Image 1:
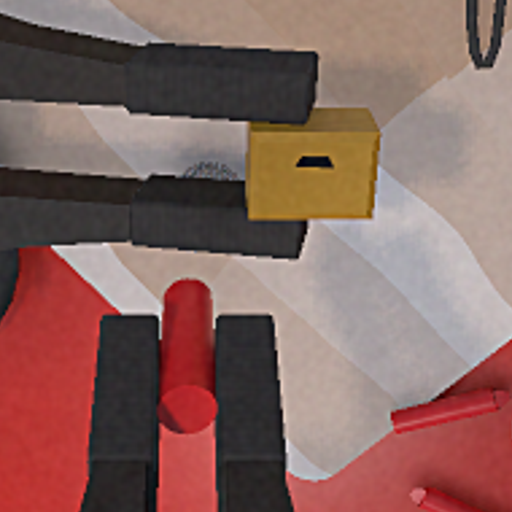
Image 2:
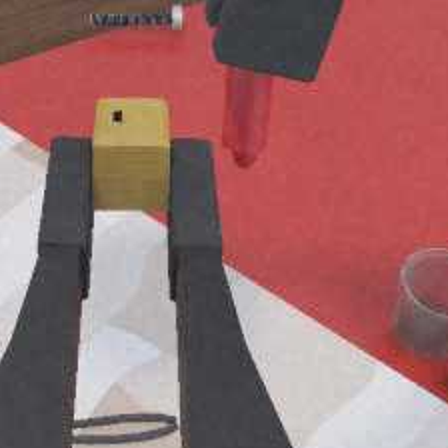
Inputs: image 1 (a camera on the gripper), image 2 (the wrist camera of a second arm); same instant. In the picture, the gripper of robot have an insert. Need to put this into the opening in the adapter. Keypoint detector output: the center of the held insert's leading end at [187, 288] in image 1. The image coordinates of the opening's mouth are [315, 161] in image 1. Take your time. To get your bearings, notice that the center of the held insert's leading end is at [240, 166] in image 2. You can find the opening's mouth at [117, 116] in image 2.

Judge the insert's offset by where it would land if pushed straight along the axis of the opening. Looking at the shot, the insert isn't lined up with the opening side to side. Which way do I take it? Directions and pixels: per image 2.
Left
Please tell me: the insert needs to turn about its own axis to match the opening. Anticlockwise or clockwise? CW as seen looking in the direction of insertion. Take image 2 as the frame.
Clockwise
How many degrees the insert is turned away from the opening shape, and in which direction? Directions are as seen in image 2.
31° counterclockwise
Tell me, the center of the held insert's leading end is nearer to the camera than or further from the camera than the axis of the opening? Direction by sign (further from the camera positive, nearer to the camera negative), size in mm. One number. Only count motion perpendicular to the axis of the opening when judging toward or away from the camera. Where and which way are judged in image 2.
-19
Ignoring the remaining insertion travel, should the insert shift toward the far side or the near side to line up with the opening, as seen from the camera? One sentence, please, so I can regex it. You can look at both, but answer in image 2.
It should shift toward the far side.
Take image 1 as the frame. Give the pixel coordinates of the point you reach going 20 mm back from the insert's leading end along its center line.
[187, 341]
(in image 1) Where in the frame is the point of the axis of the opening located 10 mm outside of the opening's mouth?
[321, 182]
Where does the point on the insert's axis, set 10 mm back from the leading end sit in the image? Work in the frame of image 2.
[245, 115]
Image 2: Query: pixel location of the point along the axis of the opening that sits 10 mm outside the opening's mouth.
[117, 69]
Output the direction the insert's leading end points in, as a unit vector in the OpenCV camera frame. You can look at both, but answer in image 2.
[-0.01, 0.87, 0.49]
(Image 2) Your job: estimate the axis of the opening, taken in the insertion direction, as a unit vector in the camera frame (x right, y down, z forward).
[-0.01, 0.87, 0.49]
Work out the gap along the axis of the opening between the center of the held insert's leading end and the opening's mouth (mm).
0 mm
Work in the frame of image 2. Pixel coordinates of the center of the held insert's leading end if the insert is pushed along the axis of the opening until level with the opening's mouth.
[240, 166]
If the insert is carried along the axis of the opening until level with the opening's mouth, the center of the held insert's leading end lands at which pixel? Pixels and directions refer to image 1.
[187, 288]
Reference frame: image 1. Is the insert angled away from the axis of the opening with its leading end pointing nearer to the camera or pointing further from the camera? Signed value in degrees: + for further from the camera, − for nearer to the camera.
0
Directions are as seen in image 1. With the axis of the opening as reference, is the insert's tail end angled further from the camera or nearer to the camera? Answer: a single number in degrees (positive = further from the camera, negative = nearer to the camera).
0
